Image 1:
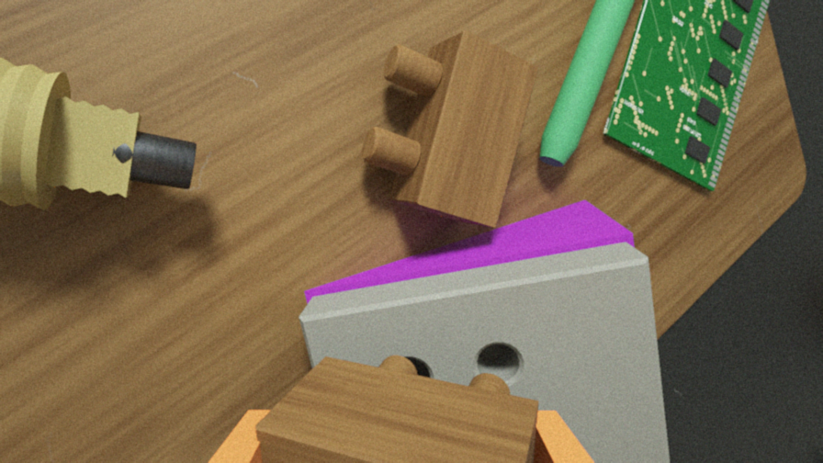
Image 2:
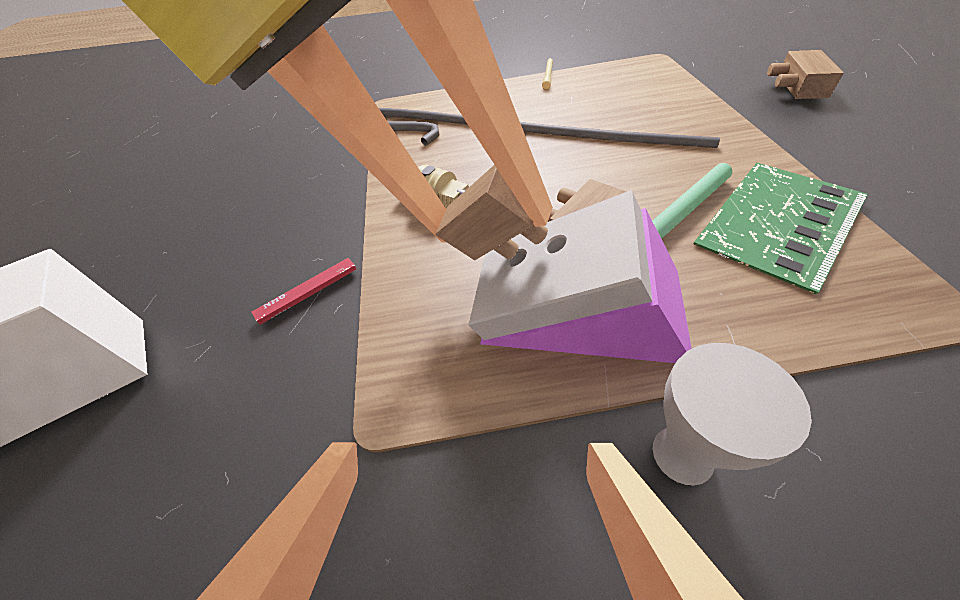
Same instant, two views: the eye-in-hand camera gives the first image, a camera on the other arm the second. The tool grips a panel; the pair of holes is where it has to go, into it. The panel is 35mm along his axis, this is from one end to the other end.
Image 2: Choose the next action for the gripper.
Swing the panel's rear end 16° to the right and 8° toward the viewer, pivoting on its leading end. Roll it 12° anticlockwise, as seen from its rear end. Shift the panel 1 mm to the right and 2 mm toward the viewer. Then push it straight in.
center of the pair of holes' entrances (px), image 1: (453, 372)
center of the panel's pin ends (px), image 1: (443, 380)
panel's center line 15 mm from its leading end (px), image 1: (419, 425)
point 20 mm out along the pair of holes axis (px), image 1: (456, 427)
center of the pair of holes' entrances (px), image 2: (535, 251)
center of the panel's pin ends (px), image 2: (526, 244)
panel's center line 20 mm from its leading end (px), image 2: (492, 220)
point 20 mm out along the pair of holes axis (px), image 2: (512, 219)
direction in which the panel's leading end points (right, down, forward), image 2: [0.79, 0.47, 0.39]
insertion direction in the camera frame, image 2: [0.56, 0.59, 0.58]
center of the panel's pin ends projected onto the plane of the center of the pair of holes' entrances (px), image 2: (531, 251)
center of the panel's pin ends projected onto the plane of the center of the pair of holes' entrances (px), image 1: (443, 370)
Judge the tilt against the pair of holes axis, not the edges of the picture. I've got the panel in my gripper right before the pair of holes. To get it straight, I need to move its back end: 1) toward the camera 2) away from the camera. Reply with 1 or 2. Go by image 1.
1
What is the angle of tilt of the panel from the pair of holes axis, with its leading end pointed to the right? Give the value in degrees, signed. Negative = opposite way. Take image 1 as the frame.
18
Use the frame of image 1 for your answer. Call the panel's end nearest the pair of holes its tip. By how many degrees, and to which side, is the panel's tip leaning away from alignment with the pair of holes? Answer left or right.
18 degrees, right
